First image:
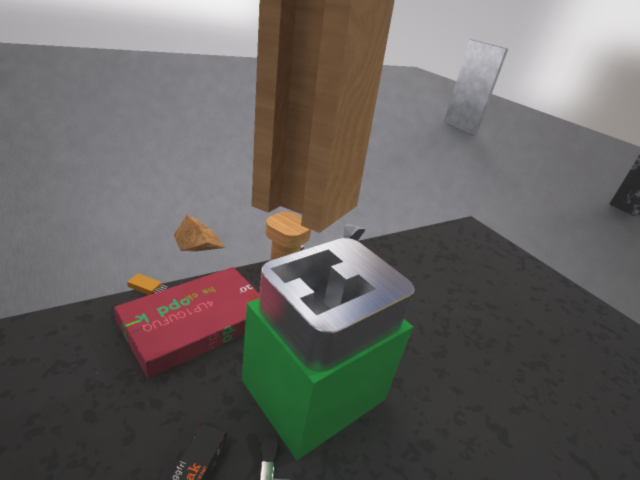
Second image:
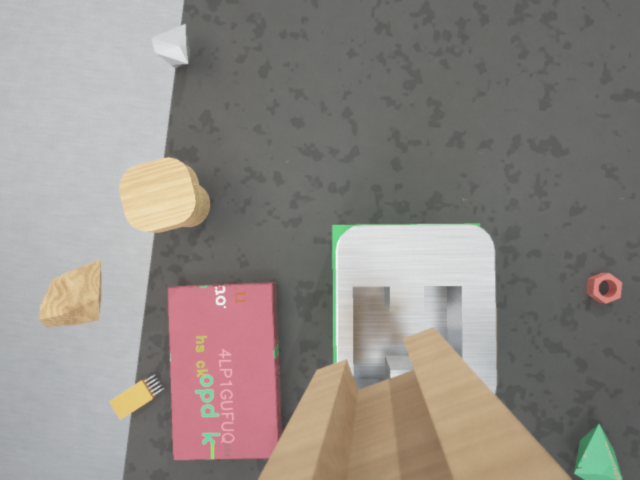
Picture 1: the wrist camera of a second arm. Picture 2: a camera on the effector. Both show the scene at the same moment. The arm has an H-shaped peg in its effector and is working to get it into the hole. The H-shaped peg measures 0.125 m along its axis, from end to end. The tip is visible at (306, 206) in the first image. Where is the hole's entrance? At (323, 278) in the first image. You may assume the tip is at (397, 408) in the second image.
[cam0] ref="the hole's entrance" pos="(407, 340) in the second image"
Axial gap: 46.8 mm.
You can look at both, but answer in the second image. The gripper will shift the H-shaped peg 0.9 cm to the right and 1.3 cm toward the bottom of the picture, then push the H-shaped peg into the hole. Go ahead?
No. That move goes the wrong way. Tilt the H-shaped peg's rear end 3° to the right, pivoting on its tip. Roll it 21° clockwise, as seen from its rear end. Shift the H-shaped peg 0.9 cm to the right and 1.3 cm toward the top of the picture. Then guide it straight in.
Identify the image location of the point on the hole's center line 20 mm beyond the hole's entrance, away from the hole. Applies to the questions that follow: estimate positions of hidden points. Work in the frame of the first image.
(328, 250)
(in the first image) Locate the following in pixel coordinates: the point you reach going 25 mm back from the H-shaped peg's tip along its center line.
(311, 159)
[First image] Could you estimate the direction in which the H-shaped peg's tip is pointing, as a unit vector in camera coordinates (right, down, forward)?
[-0.12, 0.86, 0.50]
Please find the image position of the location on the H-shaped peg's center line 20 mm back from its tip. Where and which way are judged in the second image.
(401, 430)
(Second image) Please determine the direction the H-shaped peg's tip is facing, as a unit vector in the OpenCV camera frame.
[0.11, 0.04, 0.99]
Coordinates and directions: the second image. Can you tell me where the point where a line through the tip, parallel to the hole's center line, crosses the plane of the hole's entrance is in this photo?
(385, 372)
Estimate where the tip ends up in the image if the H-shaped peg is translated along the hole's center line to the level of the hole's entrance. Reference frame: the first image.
(295, 276)
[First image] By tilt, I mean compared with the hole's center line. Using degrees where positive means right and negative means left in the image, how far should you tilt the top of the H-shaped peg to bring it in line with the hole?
2°
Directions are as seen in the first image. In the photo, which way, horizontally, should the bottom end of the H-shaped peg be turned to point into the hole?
Left
